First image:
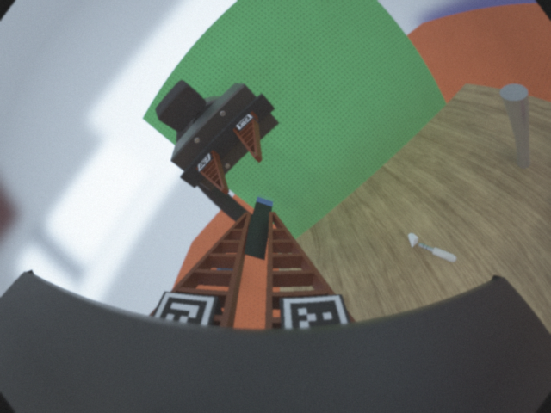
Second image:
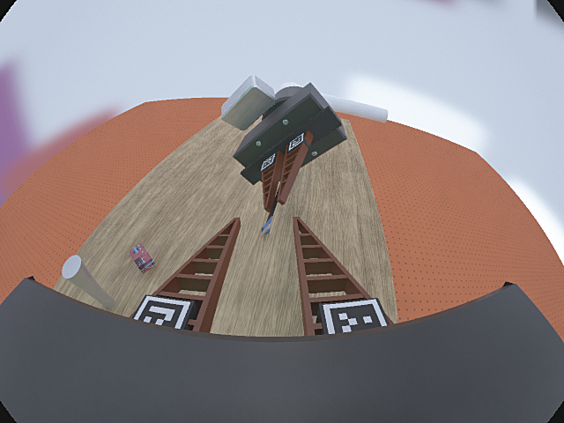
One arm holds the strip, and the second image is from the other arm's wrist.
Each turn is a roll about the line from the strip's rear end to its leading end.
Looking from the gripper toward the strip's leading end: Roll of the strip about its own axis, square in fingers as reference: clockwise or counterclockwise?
clockwise
